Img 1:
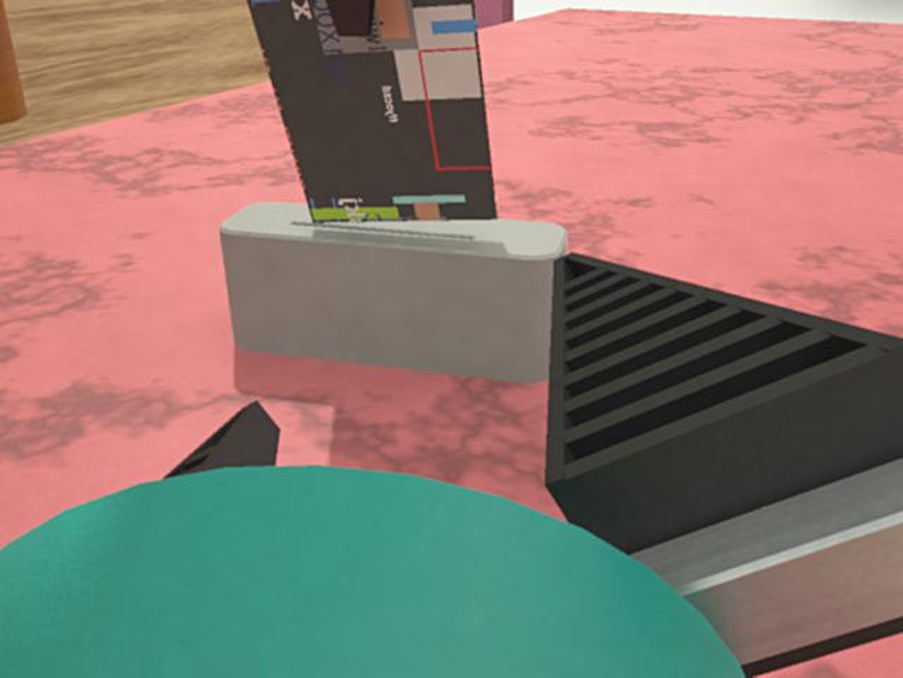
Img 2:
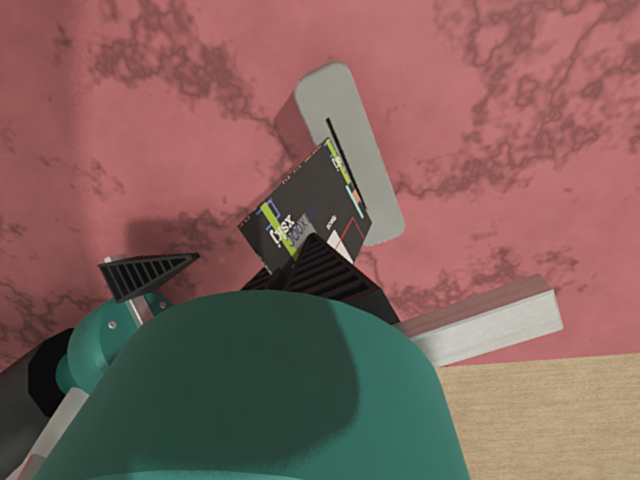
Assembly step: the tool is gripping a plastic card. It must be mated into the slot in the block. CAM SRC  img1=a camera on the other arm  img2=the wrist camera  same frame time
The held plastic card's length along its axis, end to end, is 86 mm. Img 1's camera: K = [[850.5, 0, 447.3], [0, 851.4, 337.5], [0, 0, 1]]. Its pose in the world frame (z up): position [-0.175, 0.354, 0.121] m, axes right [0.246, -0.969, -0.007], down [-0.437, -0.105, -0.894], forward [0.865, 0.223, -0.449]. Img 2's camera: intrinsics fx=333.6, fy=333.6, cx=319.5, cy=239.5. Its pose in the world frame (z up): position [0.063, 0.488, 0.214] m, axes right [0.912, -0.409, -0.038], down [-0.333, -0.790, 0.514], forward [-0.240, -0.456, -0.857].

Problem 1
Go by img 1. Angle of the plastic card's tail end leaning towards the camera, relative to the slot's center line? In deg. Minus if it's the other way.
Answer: 18
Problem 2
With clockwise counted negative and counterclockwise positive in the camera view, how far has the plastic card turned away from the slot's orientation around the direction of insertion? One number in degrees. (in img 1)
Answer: +5°
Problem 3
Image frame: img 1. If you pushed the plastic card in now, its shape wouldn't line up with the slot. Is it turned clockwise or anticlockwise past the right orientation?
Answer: It's turned anticlockwise past it.
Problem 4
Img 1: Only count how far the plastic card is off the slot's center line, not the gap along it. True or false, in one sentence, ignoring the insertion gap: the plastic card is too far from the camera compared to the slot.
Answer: False, it is not too far from the camera.
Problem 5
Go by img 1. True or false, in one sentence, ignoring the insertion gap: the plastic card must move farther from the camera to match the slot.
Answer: True, it must move farther from the camera.
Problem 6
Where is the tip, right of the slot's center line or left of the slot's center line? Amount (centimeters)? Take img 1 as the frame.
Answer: right, 0.7 cm
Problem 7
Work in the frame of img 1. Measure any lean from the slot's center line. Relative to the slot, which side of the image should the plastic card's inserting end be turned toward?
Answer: Left
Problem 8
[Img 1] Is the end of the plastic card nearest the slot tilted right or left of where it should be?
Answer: right
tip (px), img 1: (403, 220)
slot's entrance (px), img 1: (380, 229)
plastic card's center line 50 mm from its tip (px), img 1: (370, 57)
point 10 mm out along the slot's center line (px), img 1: (379, 196)
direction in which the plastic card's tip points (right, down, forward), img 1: [0.13, 0.70, 0.70]
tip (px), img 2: (351, 182)
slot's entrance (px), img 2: (347, 167)
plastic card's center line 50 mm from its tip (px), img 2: (318, 232)
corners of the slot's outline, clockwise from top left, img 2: (325, 120), (329, 118), (366, 208), (363, 210)
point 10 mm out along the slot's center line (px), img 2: (348, 173)
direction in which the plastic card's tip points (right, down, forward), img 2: [0.35, -0.56, 0.75]
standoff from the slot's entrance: 0.4 cm
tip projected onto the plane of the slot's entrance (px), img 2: (350, 179)
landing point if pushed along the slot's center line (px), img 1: (403, 232)
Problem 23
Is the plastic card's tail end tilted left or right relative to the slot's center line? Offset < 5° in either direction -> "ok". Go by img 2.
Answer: left
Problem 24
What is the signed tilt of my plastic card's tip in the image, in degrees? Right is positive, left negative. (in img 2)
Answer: 19°
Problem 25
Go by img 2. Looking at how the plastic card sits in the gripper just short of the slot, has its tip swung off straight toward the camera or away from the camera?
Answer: Its tip has swung 3° toward the camera.
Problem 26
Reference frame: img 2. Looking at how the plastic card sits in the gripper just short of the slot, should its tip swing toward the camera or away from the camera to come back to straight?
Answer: Its tip should swing 3° away from the camera.
